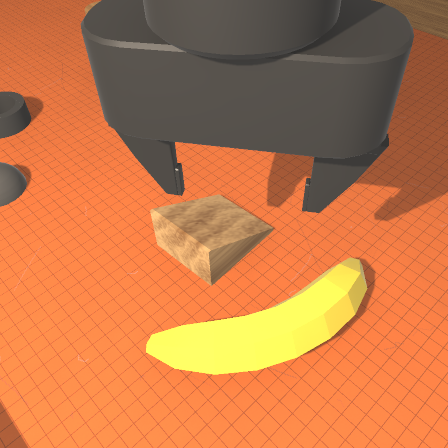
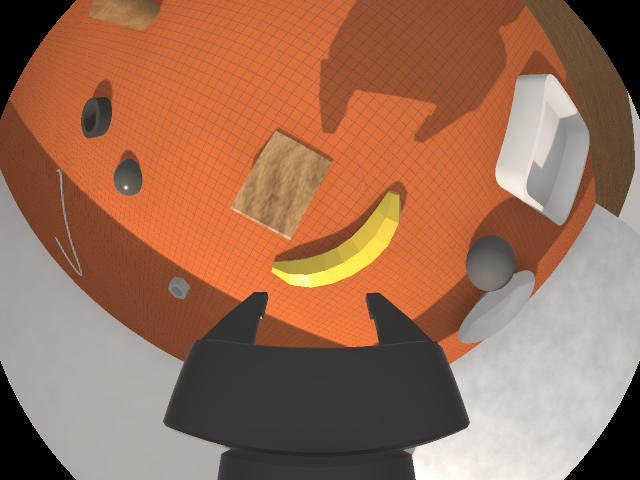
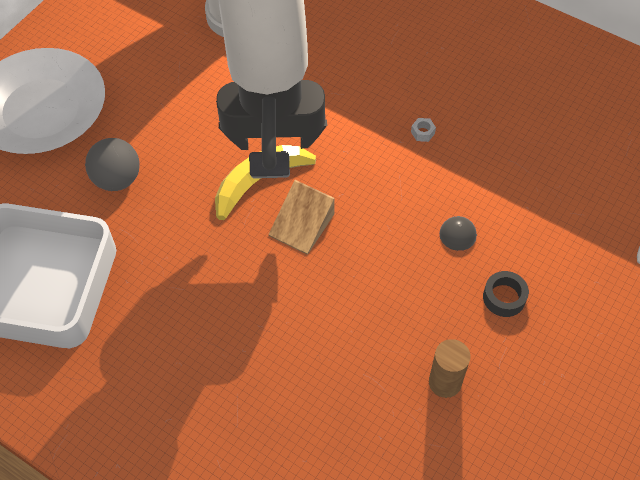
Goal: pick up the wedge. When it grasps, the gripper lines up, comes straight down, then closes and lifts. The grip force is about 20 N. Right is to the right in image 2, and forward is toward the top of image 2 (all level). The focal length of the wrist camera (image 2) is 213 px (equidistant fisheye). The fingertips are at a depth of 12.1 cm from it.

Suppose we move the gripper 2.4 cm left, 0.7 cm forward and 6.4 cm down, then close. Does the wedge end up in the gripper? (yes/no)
no

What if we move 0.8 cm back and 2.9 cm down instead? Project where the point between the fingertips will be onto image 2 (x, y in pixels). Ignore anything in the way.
(317, 275)

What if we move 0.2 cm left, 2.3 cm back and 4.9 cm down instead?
(314, 273)

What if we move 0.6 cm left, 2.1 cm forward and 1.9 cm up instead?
(304, 293)

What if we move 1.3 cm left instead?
(294, 295)
